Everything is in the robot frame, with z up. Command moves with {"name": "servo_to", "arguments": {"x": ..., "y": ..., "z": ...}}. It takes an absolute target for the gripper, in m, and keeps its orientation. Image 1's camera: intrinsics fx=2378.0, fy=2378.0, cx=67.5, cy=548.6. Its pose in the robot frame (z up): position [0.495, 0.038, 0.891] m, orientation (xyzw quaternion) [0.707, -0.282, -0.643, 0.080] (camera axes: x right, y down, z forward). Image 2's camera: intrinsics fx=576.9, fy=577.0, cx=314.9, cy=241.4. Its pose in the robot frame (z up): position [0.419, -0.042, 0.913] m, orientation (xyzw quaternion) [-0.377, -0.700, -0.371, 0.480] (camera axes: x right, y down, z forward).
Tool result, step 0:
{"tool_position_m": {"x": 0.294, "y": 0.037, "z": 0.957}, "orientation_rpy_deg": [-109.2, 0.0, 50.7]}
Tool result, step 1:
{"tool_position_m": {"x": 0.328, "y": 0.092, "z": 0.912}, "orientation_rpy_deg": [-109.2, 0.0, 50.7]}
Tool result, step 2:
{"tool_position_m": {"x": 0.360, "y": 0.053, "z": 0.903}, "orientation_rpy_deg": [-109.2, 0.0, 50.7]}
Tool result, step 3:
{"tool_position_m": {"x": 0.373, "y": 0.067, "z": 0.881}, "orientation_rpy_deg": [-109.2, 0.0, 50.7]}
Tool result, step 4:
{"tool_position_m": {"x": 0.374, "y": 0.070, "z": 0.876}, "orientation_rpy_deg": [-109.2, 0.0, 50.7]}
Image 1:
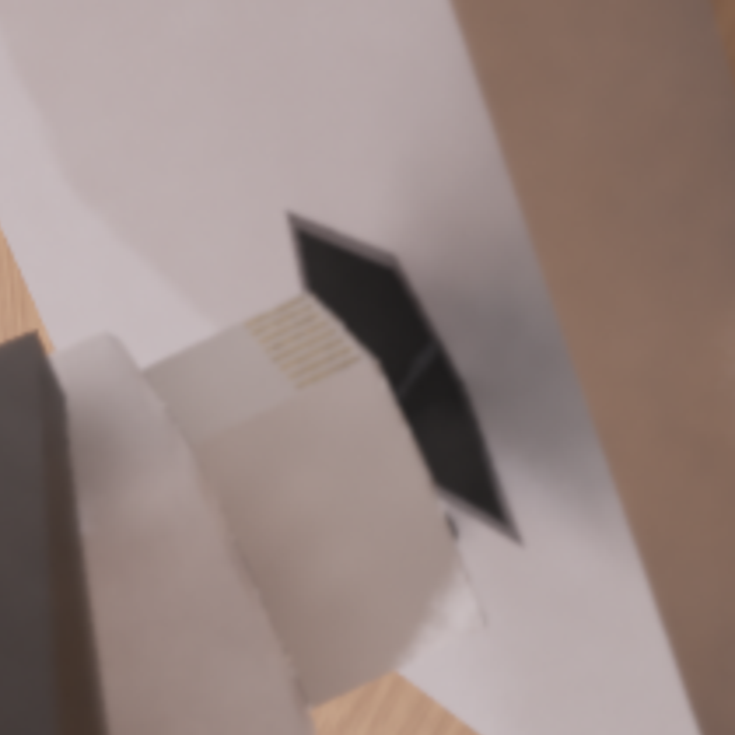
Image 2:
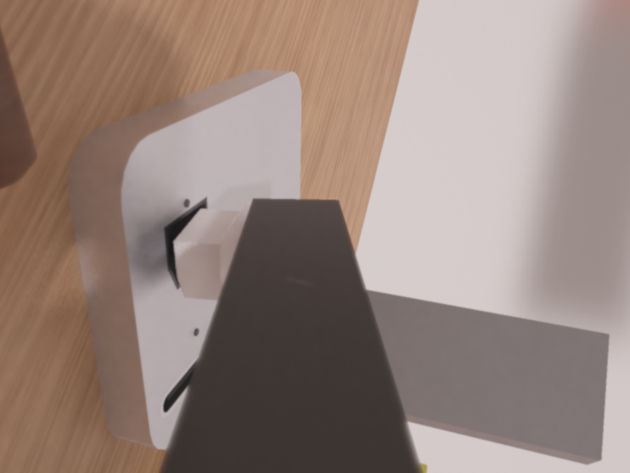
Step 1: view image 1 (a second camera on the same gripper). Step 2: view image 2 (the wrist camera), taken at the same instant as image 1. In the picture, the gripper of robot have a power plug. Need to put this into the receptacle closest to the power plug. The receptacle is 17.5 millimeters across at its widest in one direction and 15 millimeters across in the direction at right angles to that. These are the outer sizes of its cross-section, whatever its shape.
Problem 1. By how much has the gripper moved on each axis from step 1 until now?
{"x": 0.046, "y": -0.022, "z": -0.036}
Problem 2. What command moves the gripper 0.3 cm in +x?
{"name": "servo_to", "arguments": {"x": 0.377, "y": 0.070, "z": 0.876}}
